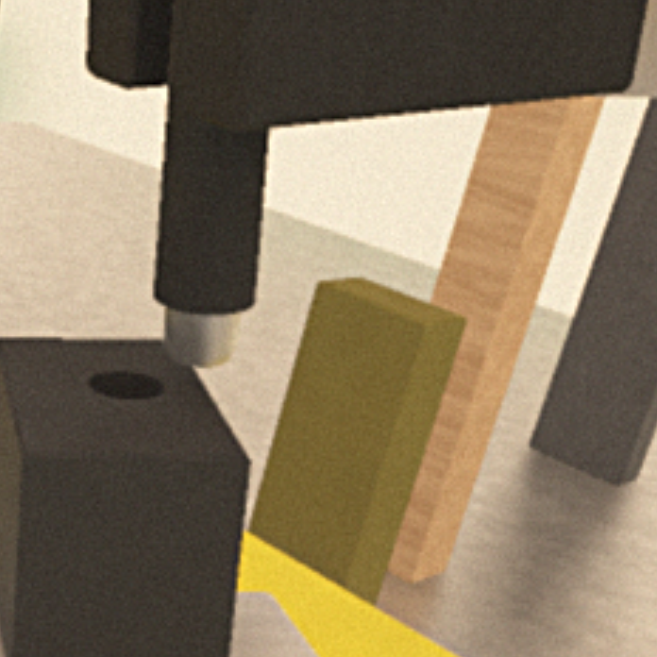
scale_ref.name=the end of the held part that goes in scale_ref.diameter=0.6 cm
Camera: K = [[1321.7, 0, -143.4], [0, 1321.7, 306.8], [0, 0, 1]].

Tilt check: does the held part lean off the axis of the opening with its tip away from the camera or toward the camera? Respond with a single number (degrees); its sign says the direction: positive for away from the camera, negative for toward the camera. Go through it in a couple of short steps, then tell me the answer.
If it were straight, the held part would be seen about 70° from end-on
It's seen about 67° from end-on
Its rear end leans 70 - 67 = 3° toward the camera, so its tip points away from the camera
=> +3
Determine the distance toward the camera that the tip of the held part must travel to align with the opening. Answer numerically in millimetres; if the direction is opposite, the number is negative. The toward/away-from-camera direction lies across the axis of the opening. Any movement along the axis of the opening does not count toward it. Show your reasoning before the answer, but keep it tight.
Tip at (199, 356), opening at (126, 385)
Gap along the axis ≈ 1.9 mm
Pushed straight in, it lands at (197, 378)
Its miss has a component of 13.5 px away from the camera
Scale that way ≈ 4.41 px/mm
Offset = 13.5 / 4.41 = 3.1 mm
=> +3.1
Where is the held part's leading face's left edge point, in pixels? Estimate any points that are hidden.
(170, 354)
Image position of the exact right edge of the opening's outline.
(165, 388)
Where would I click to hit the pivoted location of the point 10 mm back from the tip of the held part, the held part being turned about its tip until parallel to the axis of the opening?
(210, 239)
